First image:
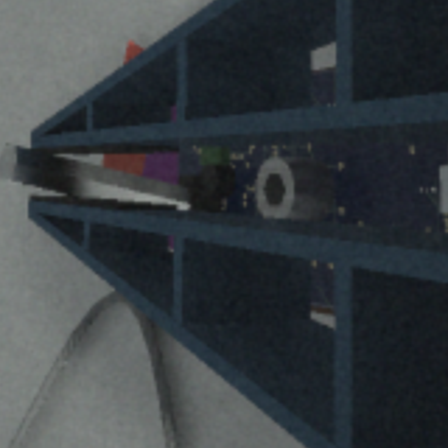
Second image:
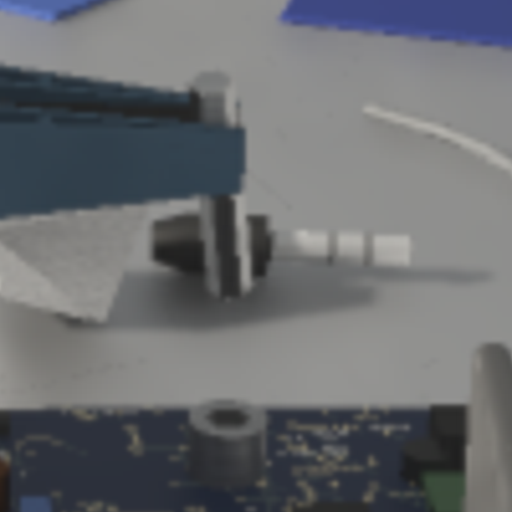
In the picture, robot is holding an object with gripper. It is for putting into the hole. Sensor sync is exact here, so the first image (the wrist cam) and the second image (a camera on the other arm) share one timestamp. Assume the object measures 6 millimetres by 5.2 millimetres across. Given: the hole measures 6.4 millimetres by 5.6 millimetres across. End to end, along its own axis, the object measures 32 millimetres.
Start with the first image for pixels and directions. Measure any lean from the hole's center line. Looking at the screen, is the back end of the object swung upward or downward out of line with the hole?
upward

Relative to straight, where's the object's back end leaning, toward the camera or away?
It's leaning toward the camera.

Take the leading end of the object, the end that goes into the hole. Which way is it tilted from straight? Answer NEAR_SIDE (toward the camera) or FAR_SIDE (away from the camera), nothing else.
FAR_SIDE

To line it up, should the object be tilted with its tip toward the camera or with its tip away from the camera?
Tilt it 9° with its tip toward the camera.

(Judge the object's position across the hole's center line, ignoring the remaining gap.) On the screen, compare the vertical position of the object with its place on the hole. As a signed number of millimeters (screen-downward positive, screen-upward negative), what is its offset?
+2.6 mm

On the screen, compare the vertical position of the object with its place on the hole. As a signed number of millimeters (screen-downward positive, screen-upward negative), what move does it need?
-2.6 mm
